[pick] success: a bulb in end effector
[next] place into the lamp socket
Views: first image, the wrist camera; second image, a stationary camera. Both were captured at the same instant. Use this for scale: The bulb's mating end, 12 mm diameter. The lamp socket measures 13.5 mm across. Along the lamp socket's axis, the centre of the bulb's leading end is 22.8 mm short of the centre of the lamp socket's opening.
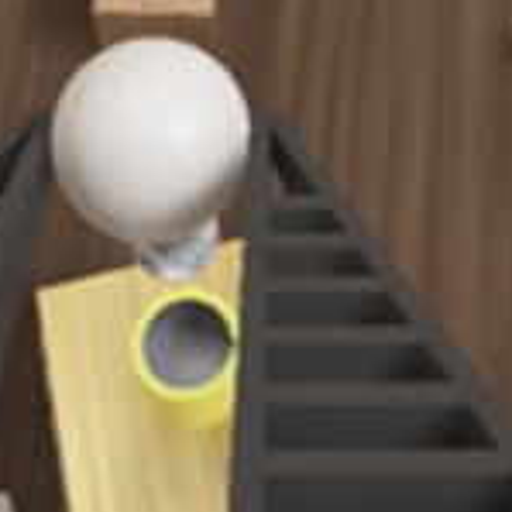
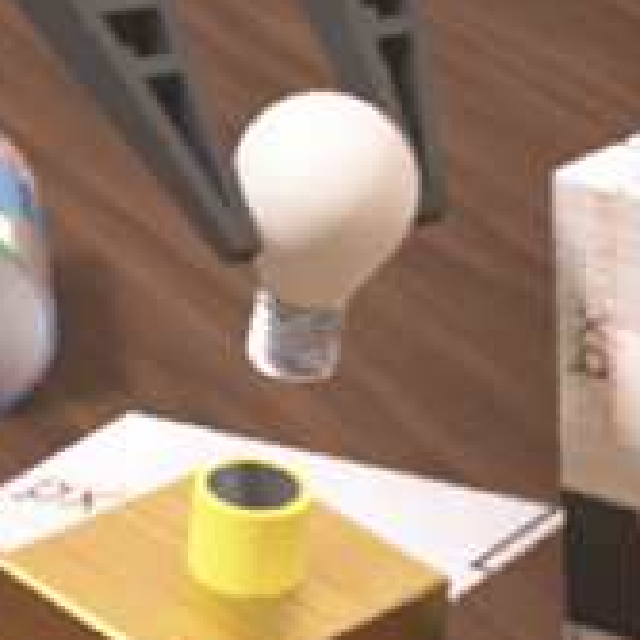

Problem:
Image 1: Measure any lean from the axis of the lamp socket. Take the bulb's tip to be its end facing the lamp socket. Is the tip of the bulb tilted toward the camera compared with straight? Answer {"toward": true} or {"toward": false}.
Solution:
{"toward": true}
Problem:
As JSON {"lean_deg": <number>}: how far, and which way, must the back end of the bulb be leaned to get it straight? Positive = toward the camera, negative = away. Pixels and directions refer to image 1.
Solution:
{"lean_deg": 4}
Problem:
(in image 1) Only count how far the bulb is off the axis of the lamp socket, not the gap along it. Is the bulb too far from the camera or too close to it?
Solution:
Too far from the camera, by 5.3 mm.
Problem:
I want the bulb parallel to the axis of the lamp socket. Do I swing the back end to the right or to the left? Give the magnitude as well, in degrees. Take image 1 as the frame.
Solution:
right, 2°
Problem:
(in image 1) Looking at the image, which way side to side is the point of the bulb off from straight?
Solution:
Right
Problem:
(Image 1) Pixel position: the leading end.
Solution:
(175, 242)
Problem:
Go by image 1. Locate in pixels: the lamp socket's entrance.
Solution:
(187, 343)
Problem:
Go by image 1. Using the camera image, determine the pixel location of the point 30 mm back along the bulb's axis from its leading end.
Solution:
(147, 123)
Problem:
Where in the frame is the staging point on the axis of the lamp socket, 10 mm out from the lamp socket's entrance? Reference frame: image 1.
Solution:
(182, 317)
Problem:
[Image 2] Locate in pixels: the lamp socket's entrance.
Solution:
(254, 485)
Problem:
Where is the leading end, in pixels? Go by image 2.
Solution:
(291, 359)
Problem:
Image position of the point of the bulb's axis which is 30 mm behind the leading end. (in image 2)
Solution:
(329, 164)
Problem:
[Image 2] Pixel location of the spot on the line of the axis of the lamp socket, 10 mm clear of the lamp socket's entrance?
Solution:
(260, 423)
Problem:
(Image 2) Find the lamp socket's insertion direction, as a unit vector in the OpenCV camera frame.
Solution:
[-0.16, 0.81, 0.57]
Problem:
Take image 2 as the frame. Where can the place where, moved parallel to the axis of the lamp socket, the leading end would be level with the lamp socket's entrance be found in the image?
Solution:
(276, 504)
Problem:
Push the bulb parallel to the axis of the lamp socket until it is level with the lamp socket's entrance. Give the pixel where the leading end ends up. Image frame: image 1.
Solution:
(186, 306)
